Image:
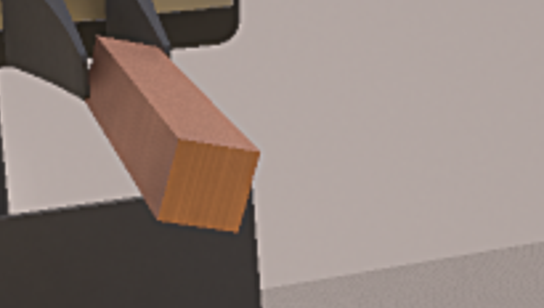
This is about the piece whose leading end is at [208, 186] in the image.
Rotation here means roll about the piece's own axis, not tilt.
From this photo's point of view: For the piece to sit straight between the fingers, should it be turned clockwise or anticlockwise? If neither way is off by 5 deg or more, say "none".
Anticlockwise
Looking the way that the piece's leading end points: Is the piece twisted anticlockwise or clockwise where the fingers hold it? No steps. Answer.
Anticlockwise
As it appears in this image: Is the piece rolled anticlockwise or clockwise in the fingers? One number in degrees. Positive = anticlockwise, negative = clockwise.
-16
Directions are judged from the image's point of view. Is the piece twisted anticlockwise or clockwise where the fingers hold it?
Clockwise
